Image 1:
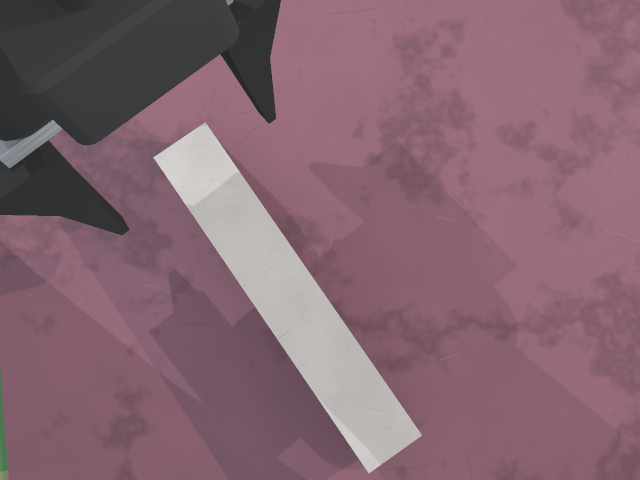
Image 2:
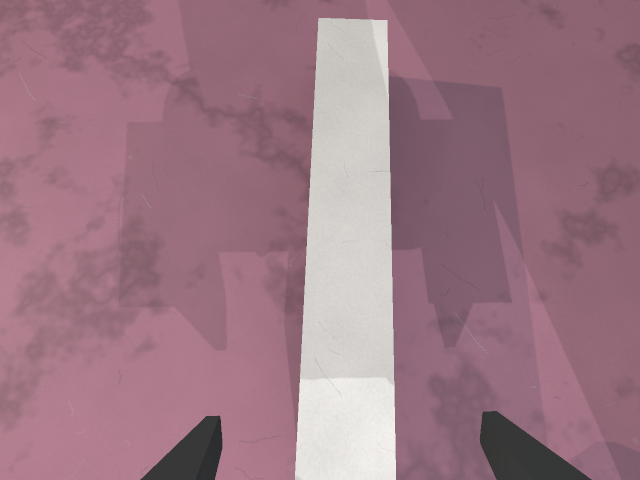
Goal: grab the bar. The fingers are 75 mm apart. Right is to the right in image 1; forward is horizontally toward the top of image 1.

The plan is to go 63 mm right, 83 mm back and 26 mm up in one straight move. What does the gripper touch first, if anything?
Nothing
